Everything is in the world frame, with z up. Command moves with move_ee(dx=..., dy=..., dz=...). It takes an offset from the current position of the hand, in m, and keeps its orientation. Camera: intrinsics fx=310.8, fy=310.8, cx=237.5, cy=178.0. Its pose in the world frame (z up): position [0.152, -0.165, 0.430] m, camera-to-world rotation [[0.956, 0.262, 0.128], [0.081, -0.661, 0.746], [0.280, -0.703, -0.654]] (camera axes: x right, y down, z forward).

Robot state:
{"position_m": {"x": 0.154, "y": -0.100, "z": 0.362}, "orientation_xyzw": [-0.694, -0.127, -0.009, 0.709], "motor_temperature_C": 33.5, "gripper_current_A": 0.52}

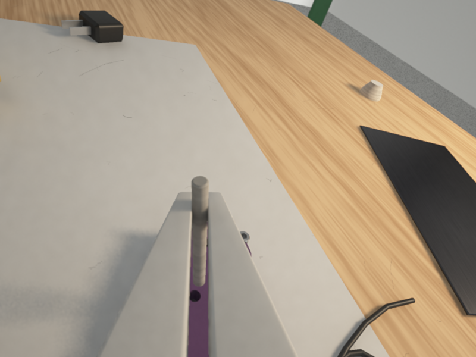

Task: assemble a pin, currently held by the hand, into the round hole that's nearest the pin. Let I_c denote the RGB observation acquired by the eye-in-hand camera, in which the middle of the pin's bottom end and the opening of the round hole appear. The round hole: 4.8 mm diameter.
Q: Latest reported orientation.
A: [-0.694, -0.127, -0.009, 0.709]

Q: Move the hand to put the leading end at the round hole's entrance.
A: move_ee(dx=0.000, dy=-0.001, dz=-0.009)
